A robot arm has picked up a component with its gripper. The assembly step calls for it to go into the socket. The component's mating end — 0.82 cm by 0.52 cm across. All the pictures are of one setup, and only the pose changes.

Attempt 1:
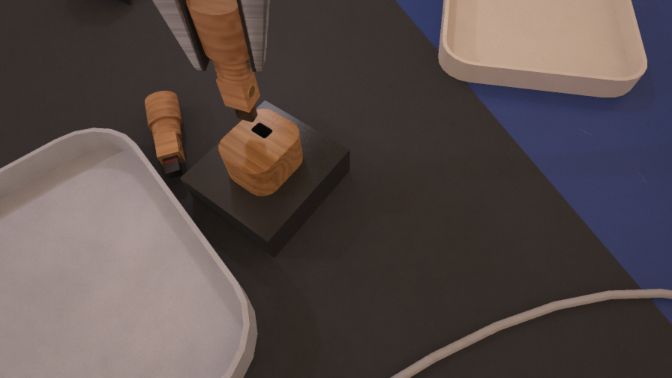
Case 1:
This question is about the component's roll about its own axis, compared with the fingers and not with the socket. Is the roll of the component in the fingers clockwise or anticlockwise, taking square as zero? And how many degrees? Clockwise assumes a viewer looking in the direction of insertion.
Clockwise, 18 degrees

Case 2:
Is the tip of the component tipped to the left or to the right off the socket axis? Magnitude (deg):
0 degrees

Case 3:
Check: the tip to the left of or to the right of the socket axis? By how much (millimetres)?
Left, 4.3 mm

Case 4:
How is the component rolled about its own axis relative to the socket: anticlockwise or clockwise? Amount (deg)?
Anticlockwise, 16 degrees
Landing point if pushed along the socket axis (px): [251, 129]

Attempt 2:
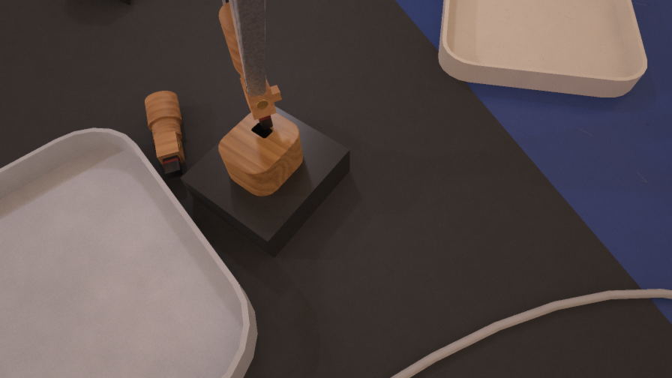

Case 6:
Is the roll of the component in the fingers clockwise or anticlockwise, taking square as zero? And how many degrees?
Anticlockwise, 3 degrees

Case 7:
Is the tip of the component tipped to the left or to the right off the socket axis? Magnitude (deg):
0 degrees

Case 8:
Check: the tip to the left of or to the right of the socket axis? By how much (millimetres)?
Right, 2.6 mm

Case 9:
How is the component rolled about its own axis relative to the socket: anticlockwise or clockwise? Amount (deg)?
Clockwise, 31 degrees
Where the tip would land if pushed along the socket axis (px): [266, 124]

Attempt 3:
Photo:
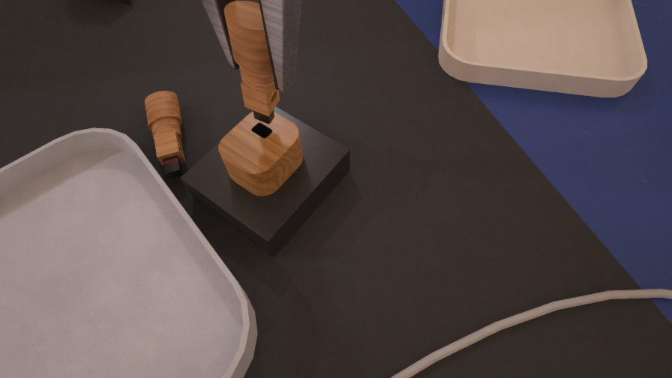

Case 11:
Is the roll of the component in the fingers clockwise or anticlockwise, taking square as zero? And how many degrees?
Anticlockwise, 14 degrees

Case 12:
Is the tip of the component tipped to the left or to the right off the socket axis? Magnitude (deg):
Left, 4 degrees

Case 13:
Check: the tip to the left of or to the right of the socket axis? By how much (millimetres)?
Right, 2.6 mm

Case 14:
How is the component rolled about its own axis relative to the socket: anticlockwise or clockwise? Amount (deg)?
Anticlockwise, 14 degrees
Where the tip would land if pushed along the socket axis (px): [266, 126]

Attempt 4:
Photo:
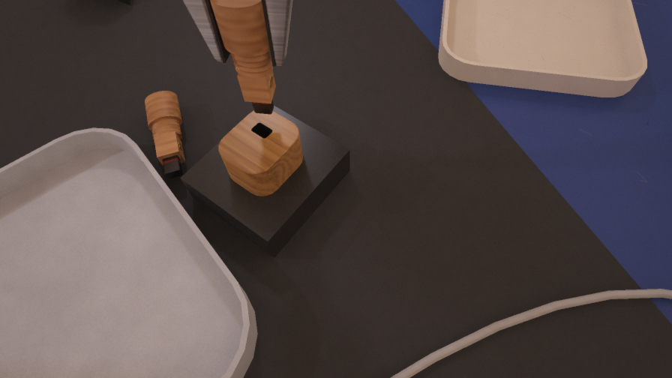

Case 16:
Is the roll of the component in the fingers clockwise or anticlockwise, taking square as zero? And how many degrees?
0 degrees

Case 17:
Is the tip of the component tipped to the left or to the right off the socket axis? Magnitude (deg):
0 degrees

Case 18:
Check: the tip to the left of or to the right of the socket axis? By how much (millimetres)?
Right, 3.5 mm

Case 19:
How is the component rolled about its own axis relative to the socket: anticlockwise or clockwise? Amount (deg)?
Anticlockwise, 29 degrees
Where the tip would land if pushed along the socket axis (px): [267, 122]

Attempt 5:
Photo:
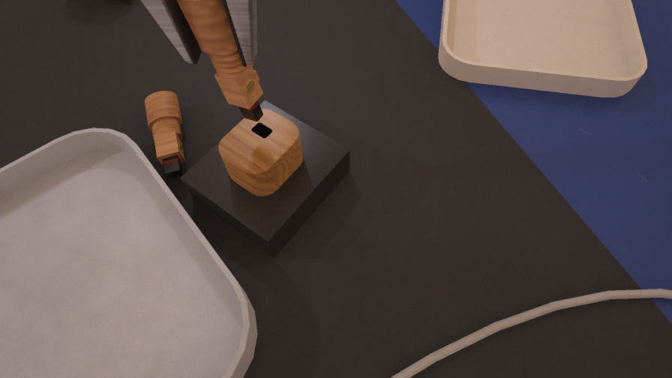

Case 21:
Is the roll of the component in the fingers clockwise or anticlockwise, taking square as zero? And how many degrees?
Clockwise, 21 degrees

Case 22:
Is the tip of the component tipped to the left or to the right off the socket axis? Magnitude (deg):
Right, 7 degrees

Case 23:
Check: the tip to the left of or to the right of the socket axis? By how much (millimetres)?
Left, 1.7 mm

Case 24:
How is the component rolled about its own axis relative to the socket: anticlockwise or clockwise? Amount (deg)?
Anticlockwise, 9 degrees
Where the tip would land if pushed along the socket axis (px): [258, 133]

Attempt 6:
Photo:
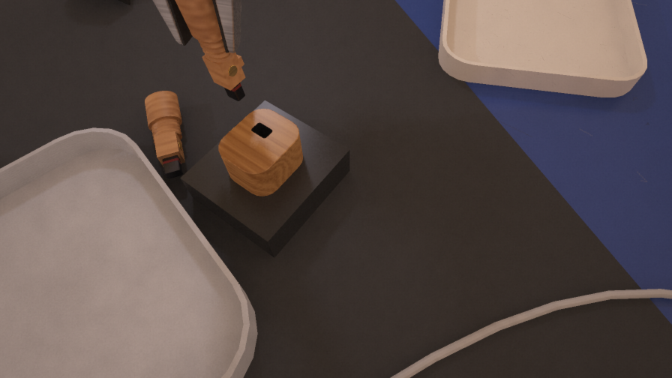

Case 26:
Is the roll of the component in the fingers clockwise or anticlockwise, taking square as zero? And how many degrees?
Clockwise, 22 degrees

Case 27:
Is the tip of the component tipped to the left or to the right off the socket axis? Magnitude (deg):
Right, 5 degrees

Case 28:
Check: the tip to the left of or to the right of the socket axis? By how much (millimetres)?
Left, 6.5 mm

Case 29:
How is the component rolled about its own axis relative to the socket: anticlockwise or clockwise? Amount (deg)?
Clockwise, 1 degree
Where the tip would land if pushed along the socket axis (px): [237, 96]

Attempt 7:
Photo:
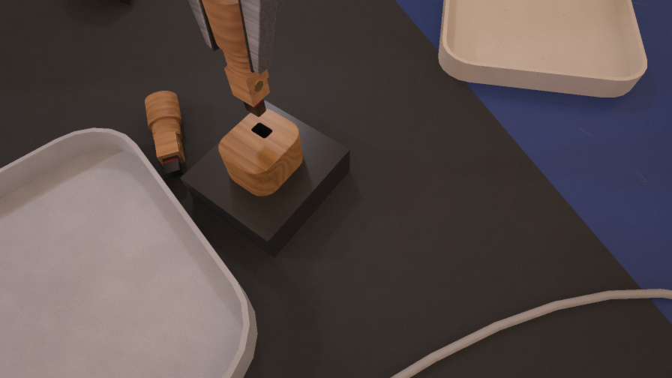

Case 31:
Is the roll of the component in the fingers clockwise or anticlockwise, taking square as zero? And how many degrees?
0 degrees

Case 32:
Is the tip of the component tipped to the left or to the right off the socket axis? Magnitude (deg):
0 degrees

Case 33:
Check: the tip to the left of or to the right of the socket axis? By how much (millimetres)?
0.0 mm

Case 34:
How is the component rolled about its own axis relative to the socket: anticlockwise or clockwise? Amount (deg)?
0 degrees
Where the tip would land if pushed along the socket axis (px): [261, 130]

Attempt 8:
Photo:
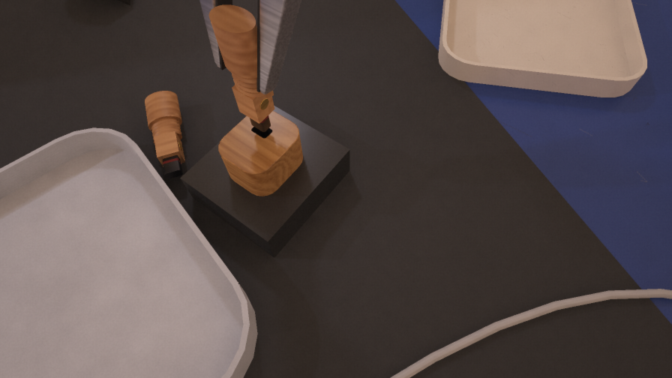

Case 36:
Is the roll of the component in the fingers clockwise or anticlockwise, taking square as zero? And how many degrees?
0 degrees

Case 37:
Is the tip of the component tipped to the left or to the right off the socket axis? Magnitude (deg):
0 degrees

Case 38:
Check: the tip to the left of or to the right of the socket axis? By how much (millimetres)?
Right, 0.4 mm

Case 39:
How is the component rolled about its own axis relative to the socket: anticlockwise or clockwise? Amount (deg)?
0 degrees
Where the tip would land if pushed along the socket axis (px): [262, 130]
